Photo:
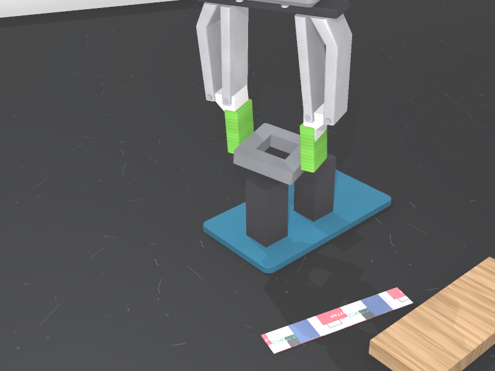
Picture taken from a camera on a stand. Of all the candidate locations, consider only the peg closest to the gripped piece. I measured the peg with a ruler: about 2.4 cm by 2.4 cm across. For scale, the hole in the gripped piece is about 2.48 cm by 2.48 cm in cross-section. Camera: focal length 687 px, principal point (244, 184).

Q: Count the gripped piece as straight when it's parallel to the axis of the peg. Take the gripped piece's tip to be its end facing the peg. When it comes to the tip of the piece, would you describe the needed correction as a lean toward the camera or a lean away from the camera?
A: Toward
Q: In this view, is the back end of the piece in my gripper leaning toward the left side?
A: No
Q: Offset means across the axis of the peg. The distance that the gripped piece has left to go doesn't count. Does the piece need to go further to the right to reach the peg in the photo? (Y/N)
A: N
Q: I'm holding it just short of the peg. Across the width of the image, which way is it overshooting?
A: To the right.
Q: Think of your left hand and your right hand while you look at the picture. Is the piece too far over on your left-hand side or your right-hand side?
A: It's too far over on the right-hand side.
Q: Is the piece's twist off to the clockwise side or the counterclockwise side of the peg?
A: counterclockwise
